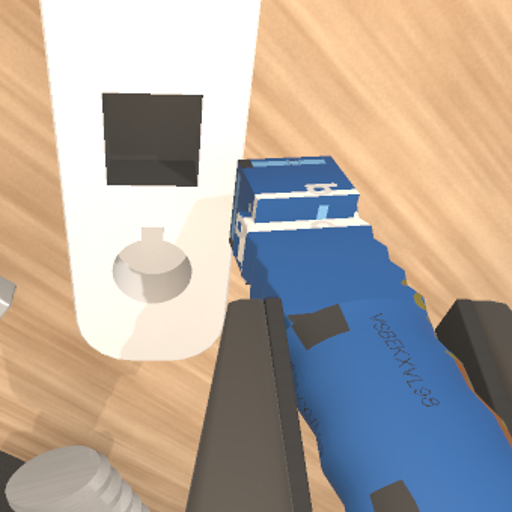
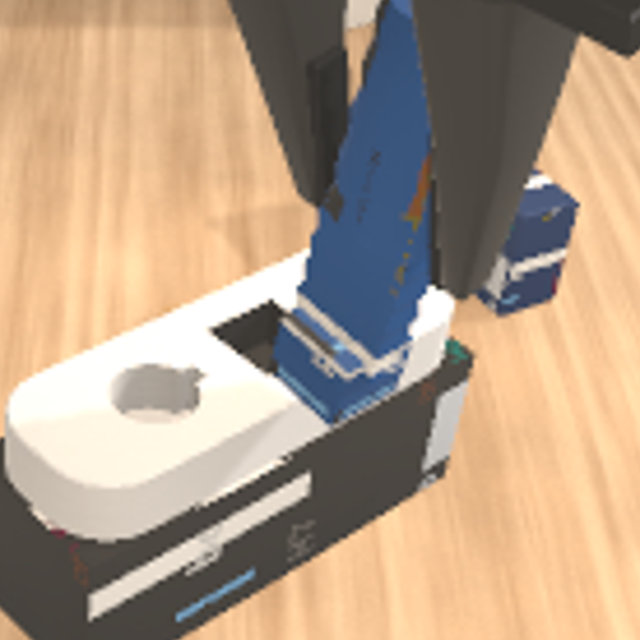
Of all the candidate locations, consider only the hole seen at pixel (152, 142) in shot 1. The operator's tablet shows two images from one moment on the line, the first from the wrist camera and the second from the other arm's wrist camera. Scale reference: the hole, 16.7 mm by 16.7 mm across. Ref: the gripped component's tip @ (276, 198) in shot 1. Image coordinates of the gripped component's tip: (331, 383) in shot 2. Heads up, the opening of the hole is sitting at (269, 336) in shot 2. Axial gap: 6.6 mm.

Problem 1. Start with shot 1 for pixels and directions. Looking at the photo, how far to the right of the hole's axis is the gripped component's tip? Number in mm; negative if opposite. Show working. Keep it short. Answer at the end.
Tip at (276, 198), hole at (152, 142)
Gap along the axis ≈ 6.6 mm
Pushed straight in, it lands at (270, 180)
Its miss has a component of 111.1 px to the right
Scale that way ≈ 5.62 px/mm
Offset = 111.1 / 5.62 = 19.8 mm
Final answer: 19.8
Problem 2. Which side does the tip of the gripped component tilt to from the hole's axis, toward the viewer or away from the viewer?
Toward
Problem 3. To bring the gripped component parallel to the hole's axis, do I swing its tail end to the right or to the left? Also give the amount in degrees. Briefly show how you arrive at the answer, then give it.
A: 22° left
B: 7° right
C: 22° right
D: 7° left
Tip at (276, 198)
50 mm back along its center line: (399, 421)
If it were straight, that would be at (344, 422)
The difference has a component of 56.8 px to the right
At about 9.14 px/mm, that's 56.8 / 9.14 = 6.2 mm
Its tail end leans asin(6.2 / 50) = 7° that way, so its tip points to the left
Final answer: D
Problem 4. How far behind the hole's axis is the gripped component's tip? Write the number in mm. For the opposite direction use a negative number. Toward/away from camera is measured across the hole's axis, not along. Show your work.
Shot 1: tip at (276, 198), hole at (152, 142)
Shot 2: tip at (331, 383), hole at (269, 336)
Let g be the gap along the axis, d the offset away from shot 1's camera, and s the offset to the right in shot 1
s ≈ 19.8 mm
In shot 1 it looks 8.7 mm out along the axis: 0.41 g + 0.89 d - 0.21 s = 8.7
In shot 2 it looks -6.6 mm out along the axis: 0.79 g - 0.53 d - 0.3 s = -6.6
Solving: g = 6.8 mm, d = 11.3 mm
Final answer: 11.3
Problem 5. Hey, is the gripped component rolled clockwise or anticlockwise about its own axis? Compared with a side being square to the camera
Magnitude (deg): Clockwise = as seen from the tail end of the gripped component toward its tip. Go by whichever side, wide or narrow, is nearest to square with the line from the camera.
Clockwise, 33°
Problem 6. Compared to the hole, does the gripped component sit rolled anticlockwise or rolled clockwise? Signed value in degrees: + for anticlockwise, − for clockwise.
0
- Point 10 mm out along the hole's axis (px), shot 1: (152, 168)
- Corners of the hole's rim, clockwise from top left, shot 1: (101, 92), (203, 94), (197, 186), (106, 185)
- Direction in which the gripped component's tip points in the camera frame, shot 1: [-0.16, -0.67, 0.72]
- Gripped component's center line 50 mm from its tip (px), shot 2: (401, 155)
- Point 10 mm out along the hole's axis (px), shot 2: (275, 293)
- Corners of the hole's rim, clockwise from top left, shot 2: (206, 330), (271, 299), (332, 342), (267, 376)
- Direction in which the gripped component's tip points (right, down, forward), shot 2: [-0.12, 0.71, 0.70]
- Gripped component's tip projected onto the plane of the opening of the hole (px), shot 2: (326, 411)
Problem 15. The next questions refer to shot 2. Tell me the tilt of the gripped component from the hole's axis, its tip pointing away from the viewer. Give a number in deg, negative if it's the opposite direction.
5
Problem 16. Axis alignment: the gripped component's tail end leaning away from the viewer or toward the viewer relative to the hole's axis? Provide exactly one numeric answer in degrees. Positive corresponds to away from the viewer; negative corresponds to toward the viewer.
-5
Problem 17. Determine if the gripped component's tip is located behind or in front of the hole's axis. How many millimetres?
In front, 19.2 mm
